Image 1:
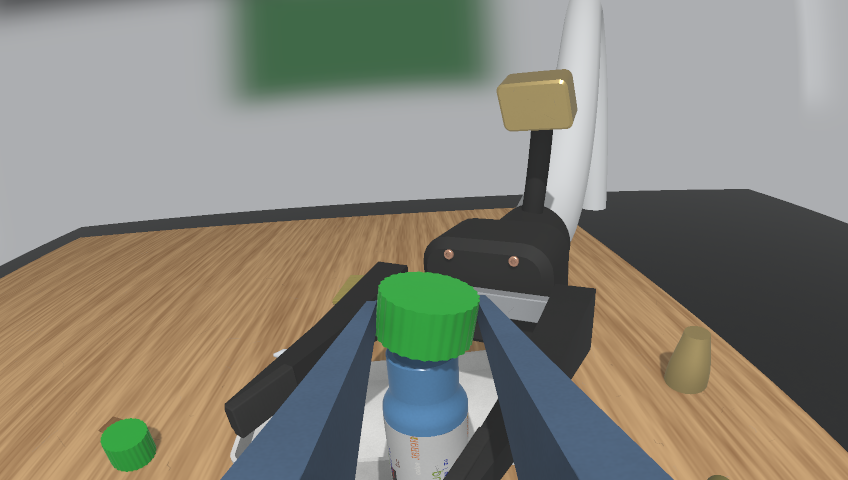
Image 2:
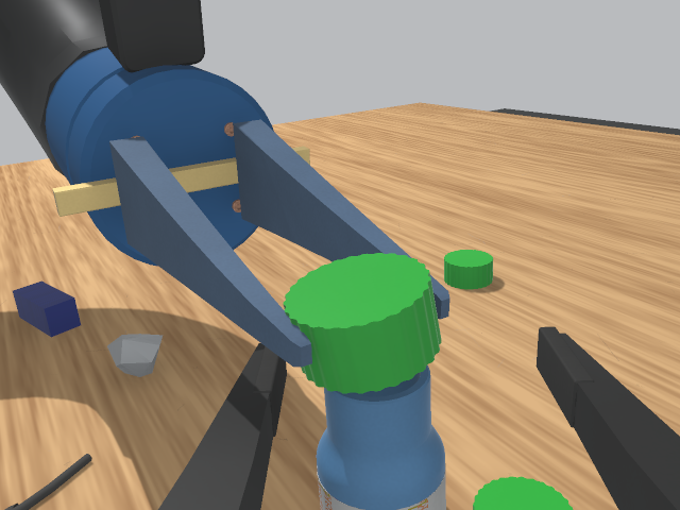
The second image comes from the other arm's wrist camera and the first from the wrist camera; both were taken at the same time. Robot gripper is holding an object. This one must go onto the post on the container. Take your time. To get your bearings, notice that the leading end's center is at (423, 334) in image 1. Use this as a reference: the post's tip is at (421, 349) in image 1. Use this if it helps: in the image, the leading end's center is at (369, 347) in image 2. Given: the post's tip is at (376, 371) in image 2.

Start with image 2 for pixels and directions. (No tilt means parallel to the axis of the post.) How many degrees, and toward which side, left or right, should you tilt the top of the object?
8 degrees, right

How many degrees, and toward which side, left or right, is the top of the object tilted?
8 degrees, left

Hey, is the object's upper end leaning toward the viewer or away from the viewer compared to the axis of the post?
Toward

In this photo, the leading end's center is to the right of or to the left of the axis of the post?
Left

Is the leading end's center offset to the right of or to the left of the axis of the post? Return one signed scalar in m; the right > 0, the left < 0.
-0.001
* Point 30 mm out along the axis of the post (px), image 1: (416, 264)
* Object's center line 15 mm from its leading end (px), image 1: (429, 292)
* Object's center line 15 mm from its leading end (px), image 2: (356, 288)
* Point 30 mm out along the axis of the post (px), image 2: (370, 245)
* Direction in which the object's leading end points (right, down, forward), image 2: [0.21, 0.89, 0.41]
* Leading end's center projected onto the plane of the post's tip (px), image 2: (371, 371)
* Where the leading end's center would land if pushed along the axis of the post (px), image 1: (424, 350)
